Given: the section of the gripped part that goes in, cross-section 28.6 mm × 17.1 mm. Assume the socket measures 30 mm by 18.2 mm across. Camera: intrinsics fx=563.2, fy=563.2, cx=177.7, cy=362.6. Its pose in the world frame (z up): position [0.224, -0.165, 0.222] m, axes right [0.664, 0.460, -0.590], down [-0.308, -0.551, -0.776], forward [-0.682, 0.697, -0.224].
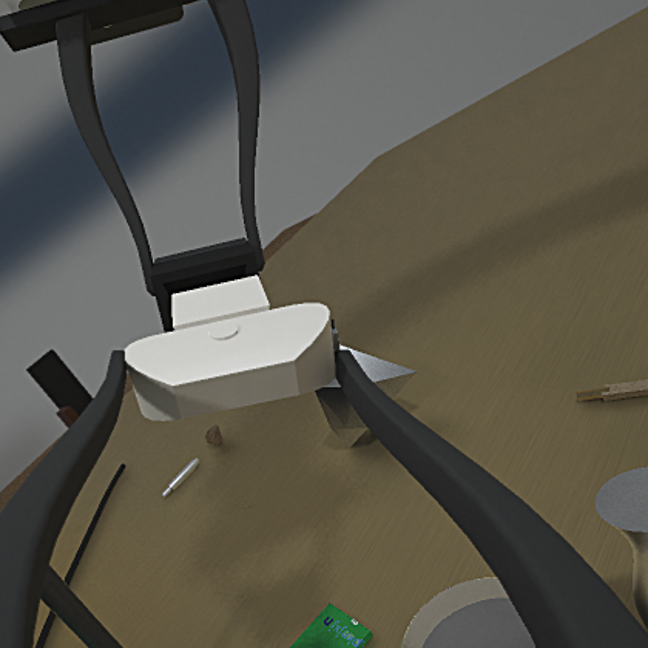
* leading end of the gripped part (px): [219, 307]
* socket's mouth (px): [209, 298]
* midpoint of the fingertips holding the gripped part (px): [229, 359]
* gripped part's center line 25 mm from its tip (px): [226, 341]
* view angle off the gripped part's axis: 25°
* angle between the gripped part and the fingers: 4°
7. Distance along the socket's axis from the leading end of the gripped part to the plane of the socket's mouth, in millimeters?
Can't tell exactly when looking along the axis: roughly 2 to 23 mm. A side view would settle it.
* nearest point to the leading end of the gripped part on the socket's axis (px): [211, 306]
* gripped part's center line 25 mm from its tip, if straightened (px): [223, 329]
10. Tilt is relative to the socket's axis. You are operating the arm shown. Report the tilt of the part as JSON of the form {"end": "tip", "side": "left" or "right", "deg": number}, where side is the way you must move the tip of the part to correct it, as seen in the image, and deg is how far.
{"end": "tip", "side": "right", "deg": 2}
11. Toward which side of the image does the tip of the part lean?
Left
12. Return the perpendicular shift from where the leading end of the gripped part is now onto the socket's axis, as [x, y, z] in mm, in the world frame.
[-1.8, -1.2, 1.7]
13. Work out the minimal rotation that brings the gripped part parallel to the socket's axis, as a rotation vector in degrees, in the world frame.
[-7, -5, 4]
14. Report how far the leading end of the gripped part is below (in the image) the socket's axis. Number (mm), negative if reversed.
0.1
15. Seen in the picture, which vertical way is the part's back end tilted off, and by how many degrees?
Down, 9°
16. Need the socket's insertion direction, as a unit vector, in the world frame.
[-0.52, 0.85, 0.06]
